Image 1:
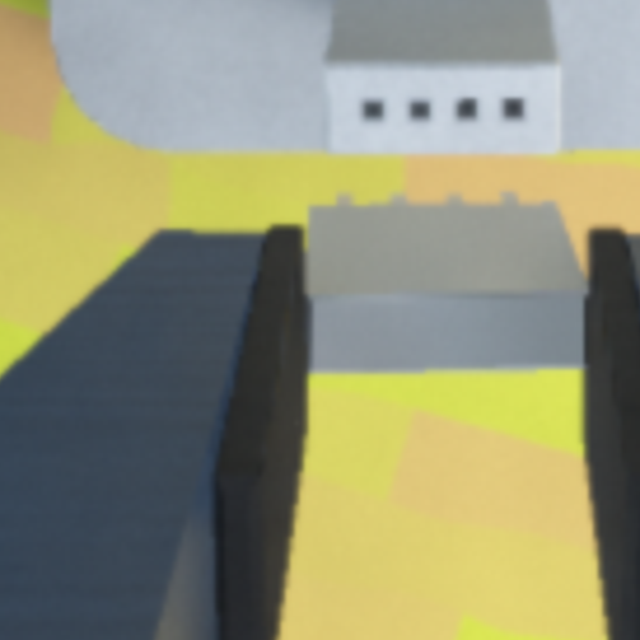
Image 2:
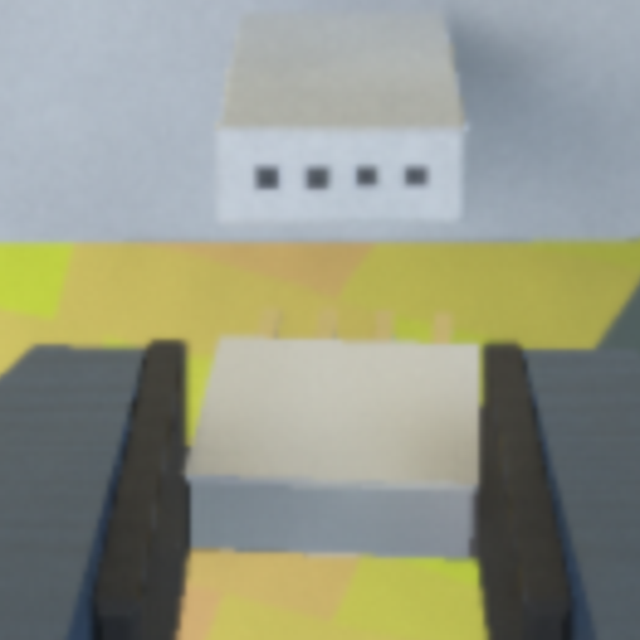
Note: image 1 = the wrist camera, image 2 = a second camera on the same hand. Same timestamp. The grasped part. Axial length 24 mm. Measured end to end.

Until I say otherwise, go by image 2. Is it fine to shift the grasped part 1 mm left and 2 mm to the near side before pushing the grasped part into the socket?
Not yet. Swing the grasped part's rear end 3.6° right and 4.3° to the near side, pivoting on its tip. Then make that move, and guide it straight in.

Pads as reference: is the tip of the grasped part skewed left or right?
right
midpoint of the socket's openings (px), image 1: [442, 110]
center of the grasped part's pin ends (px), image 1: [426, 201]
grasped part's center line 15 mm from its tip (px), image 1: [439, 277]
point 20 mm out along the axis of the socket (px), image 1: [440, 208]
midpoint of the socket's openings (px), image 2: [342, 178]
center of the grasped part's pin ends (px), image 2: [357, 317]
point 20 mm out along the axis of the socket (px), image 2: [342, 274]
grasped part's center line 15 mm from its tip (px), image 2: [341, 434]
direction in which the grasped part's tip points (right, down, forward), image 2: [0.04, -0.39, 0.92]
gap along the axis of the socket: 23 mm
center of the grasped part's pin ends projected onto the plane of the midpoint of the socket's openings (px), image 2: [355, 200]
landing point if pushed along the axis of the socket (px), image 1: [429, 88]
